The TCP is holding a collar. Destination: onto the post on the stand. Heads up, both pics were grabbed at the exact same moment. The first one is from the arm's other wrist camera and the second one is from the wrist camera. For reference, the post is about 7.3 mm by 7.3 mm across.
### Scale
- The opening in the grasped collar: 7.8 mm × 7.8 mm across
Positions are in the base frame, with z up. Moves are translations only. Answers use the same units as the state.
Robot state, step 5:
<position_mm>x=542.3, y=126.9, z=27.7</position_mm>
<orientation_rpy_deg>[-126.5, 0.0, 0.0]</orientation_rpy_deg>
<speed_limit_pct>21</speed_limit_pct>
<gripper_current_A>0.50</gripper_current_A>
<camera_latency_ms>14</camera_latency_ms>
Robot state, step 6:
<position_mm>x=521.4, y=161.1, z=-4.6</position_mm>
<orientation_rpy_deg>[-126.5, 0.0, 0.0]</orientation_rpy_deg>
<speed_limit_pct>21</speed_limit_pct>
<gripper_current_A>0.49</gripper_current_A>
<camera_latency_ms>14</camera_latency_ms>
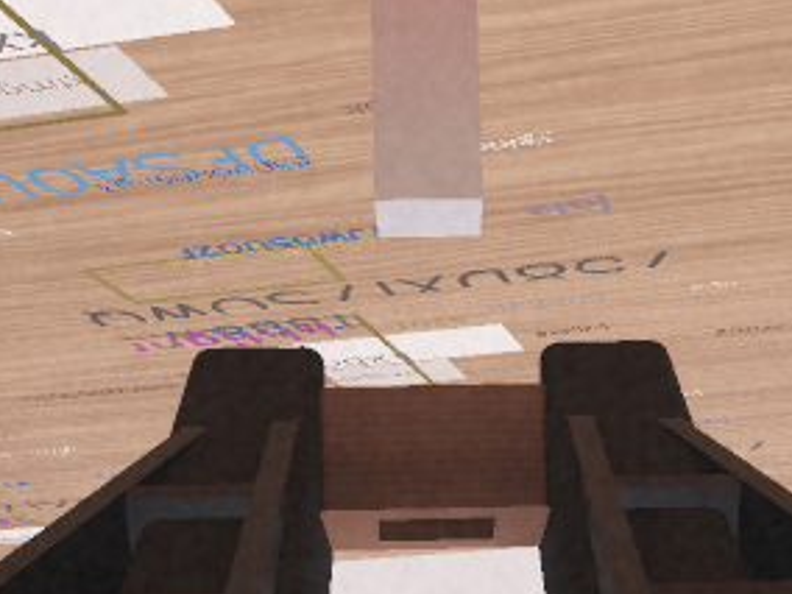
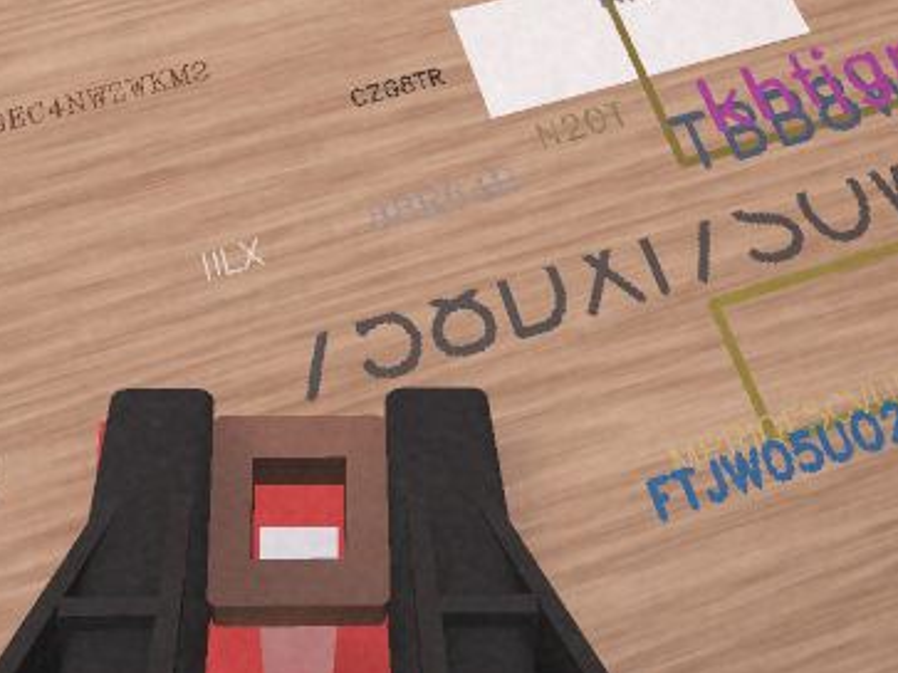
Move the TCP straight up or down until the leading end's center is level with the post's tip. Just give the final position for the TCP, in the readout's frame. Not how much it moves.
x=521.4, y=161.1, z=-18.5
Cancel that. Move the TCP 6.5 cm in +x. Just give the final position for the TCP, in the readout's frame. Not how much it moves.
x=586.4, y=161.1, z=-4.6
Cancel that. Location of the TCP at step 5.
x=542.3, y=126.9, z=27.7
